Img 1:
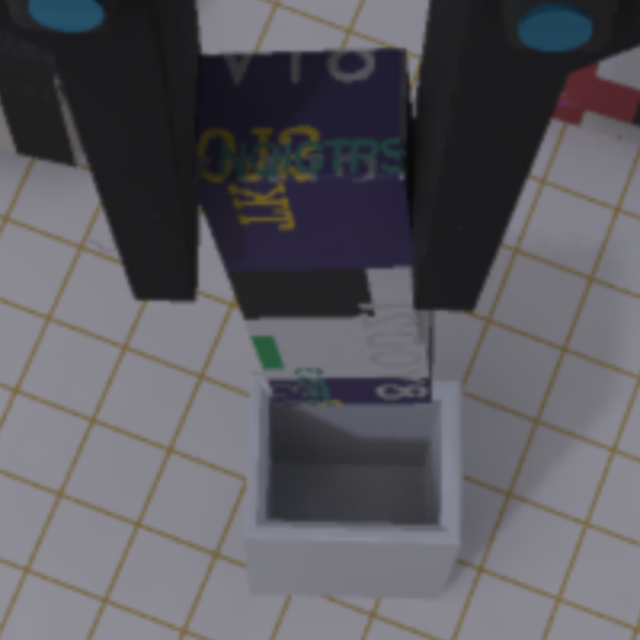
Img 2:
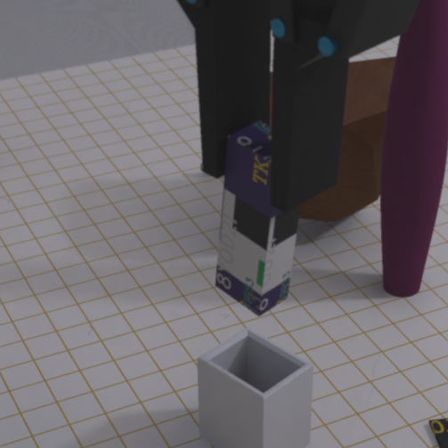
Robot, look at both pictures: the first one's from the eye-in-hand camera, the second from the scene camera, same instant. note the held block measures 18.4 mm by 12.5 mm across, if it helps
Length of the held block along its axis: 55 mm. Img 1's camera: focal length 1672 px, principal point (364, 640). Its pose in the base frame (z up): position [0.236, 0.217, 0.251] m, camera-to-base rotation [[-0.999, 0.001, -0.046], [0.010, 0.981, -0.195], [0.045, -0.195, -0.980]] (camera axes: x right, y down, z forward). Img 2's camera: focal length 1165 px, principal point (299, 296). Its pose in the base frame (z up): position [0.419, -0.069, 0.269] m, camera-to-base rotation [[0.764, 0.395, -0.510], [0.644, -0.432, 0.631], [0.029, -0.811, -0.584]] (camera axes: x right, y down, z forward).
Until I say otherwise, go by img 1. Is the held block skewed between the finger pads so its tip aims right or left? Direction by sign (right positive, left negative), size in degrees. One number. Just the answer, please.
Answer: 7.4

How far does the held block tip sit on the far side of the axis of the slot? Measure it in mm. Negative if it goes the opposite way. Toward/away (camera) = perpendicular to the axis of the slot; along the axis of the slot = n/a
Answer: 3.2

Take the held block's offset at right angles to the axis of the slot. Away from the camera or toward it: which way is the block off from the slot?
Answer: away

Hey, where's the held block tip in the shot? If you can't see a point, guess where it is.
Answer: (355, 356)

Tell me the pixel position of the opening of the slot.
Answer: (354, 457)

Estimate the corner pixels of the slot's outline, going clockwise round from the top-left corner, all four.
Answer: (269, 391), (442, 397), (441, 523), (265, 517)

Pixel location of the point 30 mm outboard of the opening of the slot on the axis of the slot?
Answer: (364, 380)

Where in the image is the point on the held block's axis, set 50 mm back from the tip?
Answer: (305, 143)

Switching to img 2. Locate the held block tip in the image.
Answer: (251, 292)

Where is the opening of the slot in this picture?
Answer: (255, 360)

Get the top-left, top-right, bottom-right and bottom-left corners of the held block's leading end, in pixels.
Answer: (215, 286), (243, 269), (287, 299), (258, 317)

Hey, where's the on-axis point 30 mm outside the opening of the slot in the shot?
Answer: (255, 284)

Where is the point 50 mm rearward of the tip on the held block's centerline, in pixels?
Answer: (266, 157)

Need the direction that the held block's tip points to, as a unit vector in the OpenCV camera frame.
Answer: [-0.11, 0.74, 0.66]

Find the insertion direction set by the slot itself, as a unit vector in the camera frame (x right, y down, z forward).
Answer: [-0.03, 0.81, 0.58]

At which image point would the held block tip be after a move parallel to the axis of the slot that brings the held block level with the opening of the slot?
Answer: (250, 366)

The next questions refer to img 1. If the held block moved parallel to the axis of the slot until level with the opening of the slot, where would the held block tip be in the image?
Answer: (347, 433)
